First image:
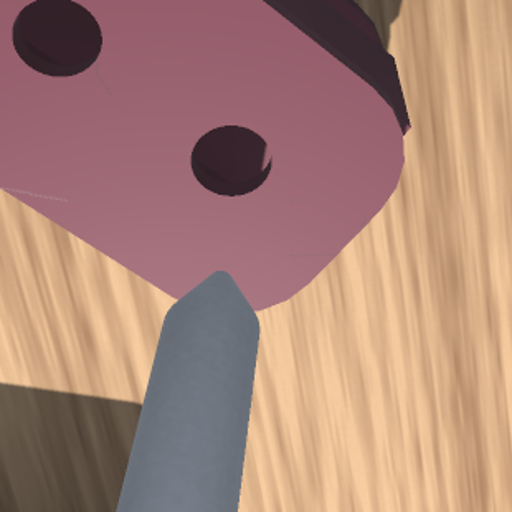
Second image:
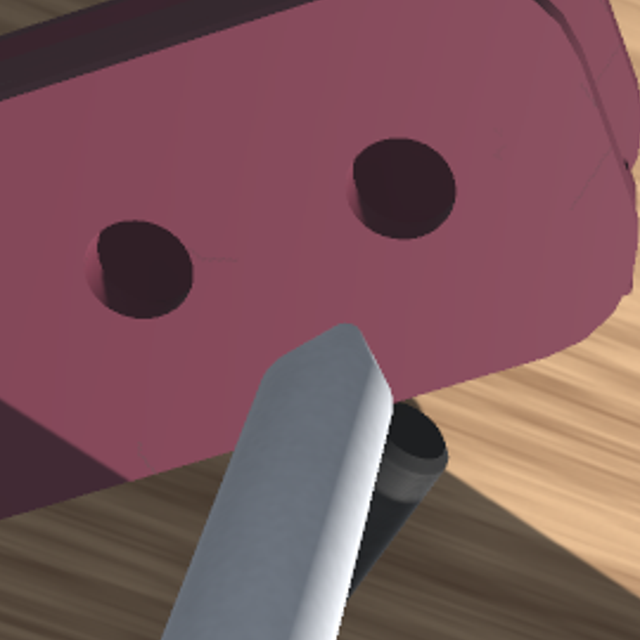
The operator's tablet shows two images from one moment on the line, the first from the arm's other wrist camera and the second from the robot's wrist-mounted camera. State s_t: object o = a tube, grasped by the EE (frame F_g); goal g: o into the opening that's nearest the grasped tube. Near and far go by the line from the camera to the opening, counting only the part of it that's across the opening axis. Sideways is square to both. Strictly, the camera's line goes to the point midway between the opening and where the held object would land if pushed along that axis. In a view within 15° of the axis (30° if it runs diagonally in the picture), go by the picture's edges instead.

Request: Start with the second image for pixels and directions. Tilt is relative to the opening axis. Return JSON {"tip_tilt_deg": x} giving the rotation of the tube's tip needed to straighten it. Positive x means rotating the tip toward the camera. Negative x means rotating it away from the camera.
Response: {"tip_tilt_deg": -4}

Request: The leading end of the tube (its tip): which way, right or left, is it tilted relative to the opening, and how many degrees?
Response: Left, 2°

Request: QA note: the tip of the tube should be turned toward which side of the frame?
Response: Right
